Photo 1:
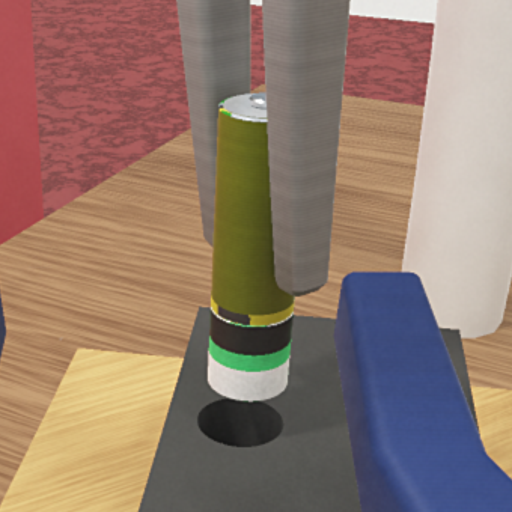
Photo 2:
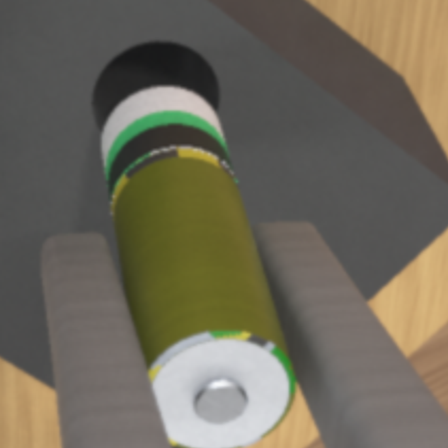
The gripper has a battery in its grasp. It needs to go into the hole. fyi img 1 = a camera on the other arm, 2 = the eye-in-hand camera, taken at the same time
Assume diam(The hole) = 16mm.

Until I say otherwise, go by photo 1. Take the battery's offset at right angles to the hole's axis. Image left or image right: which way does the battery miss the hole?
Image right

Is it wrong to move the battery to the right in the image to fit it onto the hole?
Yes

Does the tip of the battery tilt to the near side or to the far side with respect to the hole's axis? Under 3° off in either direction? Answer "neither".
neither

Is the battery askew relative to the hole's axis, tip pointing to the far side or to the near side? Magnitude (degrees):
0°

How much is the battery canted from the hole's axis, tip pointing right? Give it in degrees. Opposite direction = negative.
0

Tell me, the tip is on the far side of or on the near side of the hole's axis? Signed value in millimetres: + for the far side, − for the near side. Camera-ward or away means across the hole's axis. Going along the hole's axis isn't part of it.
0
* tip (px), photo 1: [247, 380]
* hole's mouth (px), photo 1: [240, 421]
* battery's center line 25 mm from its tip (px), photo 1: [255, 254]
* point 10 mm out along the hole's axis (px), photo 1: [243, 375]
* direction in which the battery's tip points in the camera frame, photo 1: [0.00, 0.85, 0.52]
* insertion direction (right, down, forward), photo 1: [0.00, 0.85, 0.52]
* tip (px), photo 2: [160, 139]
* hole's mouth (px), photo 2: [155, 100]
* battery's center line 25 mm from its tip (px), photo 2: [186, 251]
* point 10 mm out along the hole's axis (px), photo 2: [164, 138]
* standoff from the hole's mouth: 9 mm
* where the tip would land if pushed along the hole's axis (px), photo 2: [153, 106]
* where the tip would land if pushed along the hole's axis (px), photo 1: [244, 421]
